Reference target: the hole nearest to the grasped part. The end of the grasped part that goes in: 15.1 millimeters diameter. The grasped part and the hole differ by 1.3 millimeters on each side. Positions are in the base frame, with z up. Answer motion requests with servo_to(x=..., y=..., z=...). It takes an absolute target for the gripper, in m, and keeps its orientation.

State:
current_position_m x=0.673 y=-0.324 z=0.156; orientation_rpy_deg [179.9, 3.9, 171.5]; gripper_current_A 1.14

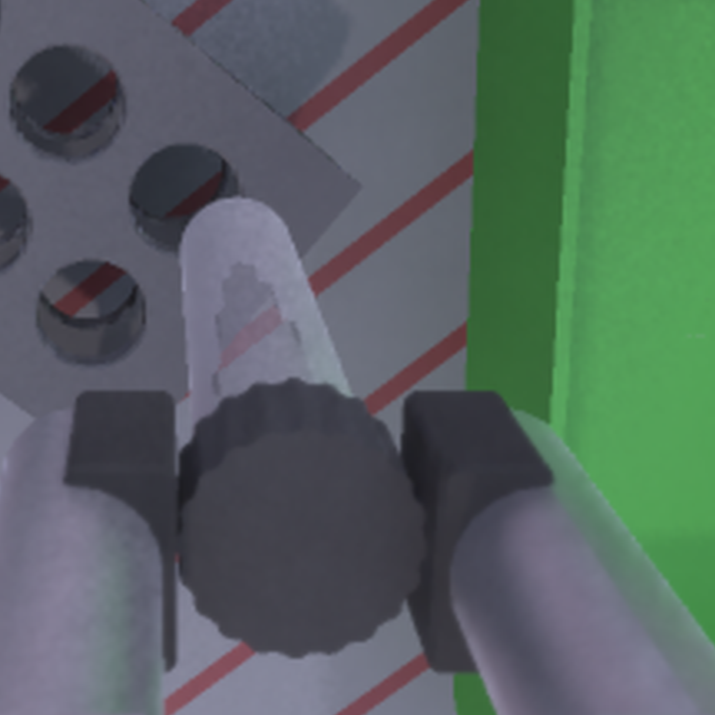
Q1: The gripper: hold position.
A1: servo_to(x=0.673, y=-0.324, z=0.156)
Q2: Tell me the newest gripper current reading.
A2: 1.14 A
